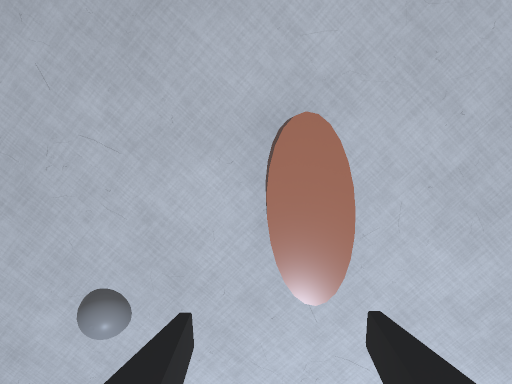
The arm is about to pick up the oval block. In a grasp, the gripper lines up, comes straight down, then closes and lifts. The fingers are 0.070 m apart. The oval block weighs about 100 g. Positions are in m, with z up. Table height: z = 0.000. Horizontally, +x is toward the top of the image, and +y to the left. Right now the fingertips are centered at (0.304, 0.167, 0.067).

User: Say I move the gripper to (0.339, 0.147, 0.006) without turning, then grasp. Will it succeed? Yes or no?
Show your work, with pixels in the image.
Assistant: Open fingertips: (248, 208) and (367, 206)
Their height above the table: 0.006 m
Way in: clear.
The fingers overlap it by 0.029 m from their tips.
Width at the pads: 0.042 m
Once gripped, the pads press on it head-on.
Weight: about 100 g
Center of mass: (305, 206), 0.003 m horizontally from the middle of where it's gripped
The pads can hold that.
Answer: Yes
